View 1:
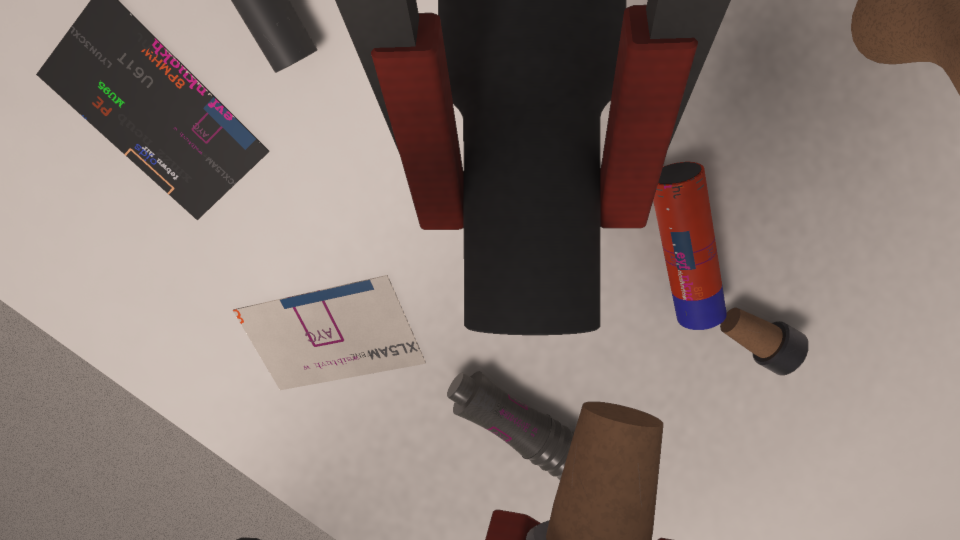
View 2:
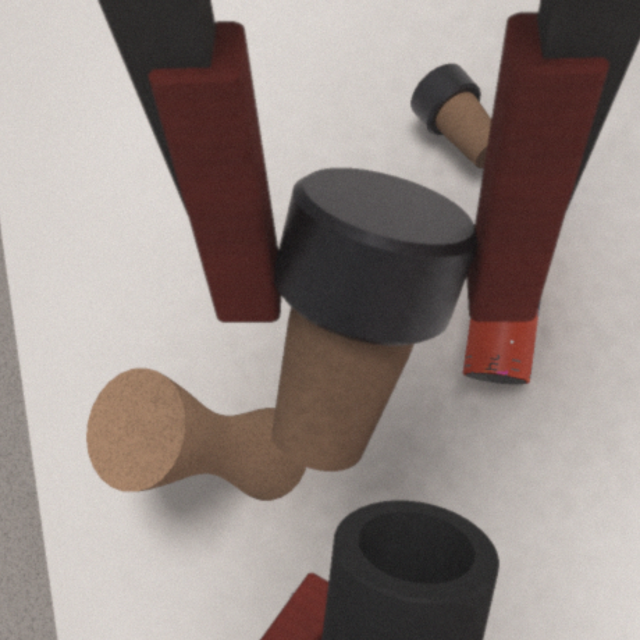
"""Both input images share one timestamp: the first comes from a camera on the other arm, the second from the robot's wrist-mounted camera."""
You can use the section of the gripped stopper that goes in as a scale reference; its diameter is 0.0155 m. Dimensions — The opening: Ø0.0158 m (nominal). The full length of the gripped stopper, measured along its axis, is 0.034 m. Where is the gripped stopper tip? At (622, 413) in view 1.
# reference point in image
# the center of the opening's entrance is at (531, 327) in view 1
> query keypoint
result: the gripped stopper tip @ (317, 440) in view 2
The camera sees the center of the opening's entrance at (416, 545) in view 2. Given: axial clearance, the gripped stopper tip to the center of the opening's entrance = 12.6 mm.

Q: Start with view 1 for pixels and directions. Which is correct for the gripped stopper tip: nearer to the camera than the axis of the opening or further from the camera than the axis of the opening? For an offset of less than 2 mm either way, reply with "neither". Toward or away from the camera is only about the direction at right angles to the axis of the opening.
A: nearer

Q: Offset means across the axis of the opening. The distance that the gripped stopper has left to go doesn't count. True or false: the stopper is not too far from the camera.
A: True

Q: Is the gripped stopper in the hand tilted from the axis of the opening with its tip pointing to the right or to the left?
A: right

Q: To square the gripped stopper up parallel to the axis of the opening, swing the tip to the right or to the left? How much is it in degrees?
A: left, 11 degrees

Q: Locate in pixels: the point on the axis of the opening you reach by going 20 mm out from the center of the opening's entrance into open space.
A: (532, 448)

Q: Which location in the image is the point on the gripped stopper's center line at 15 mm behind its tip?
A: (604, 507)

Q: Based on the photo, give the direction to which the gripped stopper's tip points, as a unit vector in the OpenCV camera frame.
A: [0.18, -0.98, -0.03]

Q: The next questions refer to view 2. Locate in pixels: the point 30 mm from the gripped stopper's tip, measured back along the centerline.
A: (379, 236)

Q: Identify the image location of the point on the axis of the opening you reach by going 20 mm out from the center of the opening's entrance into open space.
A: (438, 415)

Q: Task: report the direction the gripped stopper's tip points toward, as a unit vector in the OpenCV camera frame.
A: [-0.23, 0.82, 0.53]

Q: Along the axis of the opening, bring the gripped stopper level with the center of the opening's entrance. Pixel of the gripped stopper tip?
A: (309, 519)

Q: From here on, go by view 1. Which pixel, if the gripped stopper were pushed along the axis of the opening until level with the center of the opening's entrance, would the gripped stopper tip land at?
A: (622, 331)

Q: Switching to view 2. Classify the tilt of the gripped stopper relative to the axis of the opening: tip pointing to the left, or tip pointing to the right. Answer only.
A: left

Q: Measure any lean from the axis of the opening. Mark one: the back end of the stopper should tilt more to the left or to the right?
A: left
